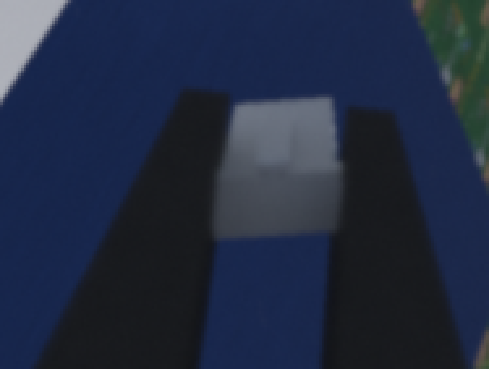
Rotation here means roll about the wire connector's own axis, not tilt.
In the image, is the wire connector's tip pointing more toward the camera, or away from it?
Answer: away
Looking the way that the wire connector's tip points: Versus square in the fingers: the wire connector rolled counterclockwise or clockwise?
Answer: counterclockwise
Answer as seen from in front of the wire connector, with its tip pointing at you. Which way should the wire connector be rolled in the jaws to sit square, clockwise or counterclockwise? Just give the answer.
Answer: counterclockwise
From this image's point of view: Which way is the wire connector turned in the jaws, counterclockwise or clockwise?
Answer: counterclockwise
